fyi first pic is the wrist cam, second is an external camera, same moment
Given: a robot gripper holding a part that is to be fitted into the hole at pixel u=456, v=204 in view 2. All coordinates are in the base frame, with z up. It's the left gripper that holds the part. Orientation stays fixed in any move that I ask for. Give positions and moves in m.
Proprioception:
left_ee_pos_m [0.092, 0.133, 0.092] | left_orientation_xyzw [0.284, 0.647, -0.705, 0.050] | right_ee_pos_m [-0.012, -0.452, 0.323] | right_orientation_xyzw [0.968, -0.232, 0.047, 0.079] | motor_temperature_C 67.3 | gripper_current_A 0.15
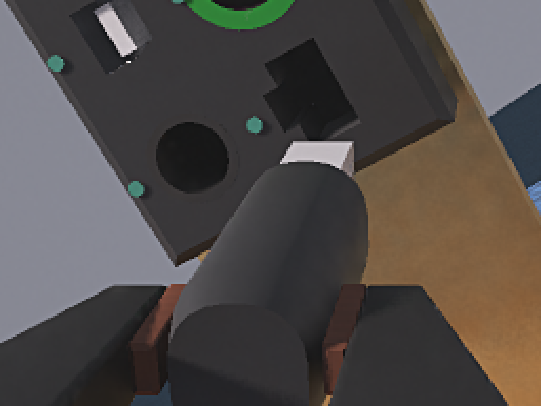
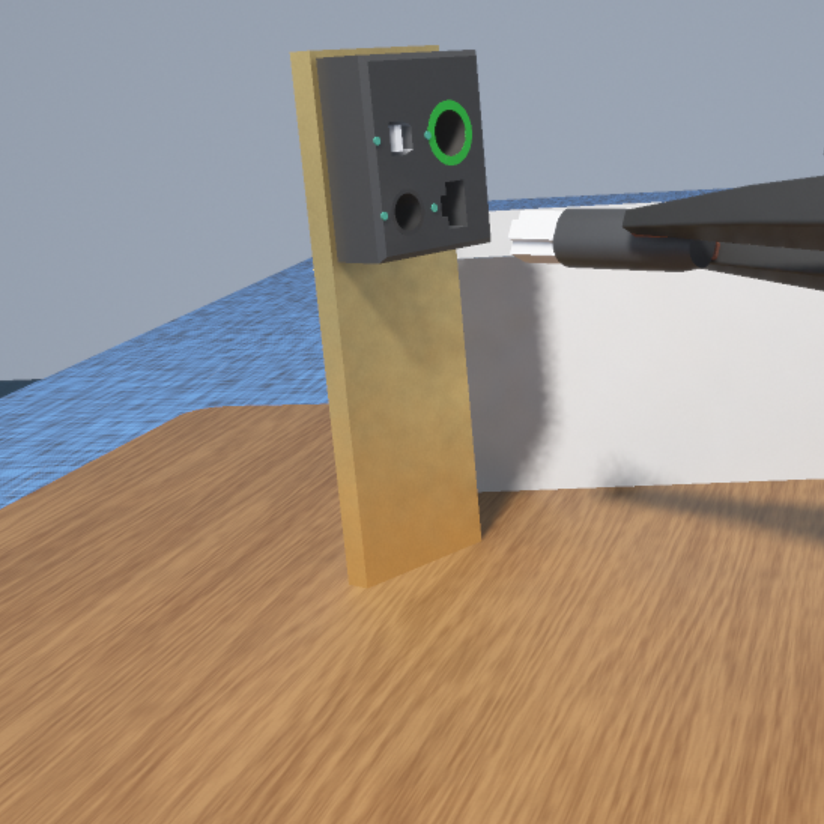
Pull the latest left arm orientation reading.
[0.284, 0.647, -0.705, 0.050]
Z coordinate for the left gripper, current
0.092 m
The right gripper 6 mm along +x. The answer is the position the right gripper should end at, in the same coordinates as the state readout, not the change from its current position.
[-0.006, -0.452, 0.323]
